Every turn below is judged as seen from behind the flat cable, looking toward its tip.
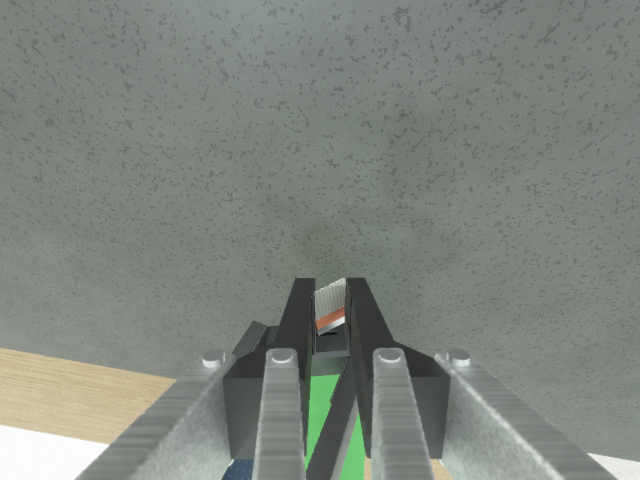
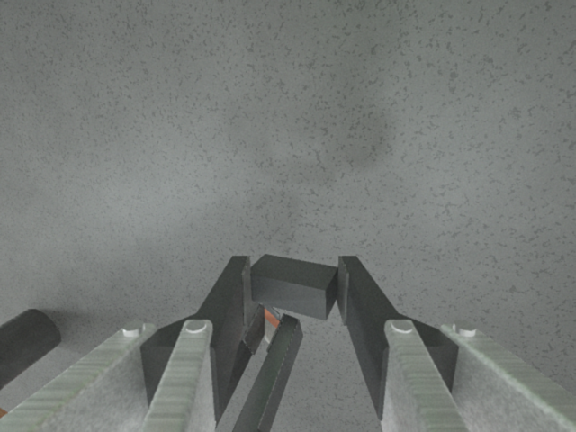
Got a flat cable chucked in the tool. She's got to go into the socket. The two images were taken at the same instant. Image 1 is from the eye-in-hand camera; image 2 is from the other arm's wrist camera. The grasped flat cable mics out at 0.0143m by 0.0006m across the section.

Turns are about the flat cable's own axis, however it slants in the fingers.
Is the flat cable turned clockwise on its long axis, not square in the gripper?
no
